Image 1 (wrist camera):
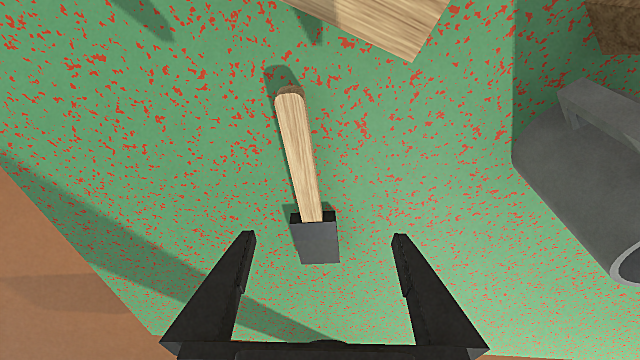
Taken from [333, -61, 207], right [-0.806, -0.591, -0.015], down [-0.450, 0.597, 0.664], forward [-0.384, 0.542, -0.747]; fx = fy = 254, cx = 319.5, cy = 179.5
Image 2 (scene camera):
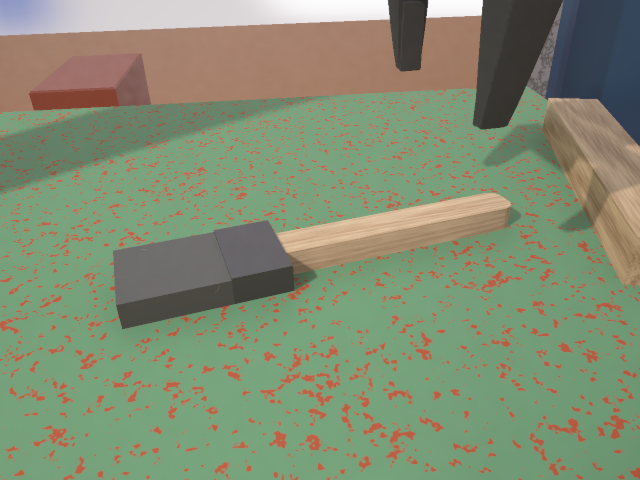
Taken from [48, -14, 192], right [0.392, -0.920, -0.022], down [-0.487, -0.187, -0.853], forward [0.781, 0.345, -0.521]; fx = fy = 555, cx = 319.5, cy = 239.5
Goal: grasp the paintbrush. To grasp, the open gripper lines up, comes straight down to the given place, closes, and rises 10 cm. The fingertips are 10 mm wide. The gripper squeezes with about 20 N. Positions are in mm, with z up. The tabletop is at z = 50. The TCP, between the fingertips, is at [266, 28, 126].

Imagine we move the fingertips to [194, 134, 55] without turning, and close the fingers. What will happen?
It's held firmly, and lifts cleanly.

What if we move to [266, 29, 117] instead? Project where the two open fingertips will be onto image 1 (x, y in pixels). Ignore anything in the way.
[257, 222] and [387, 225]

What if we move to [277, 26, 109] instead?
[245, 200] and [374, 202]

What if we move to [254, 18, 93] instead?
[291, 190] and [407, 192]
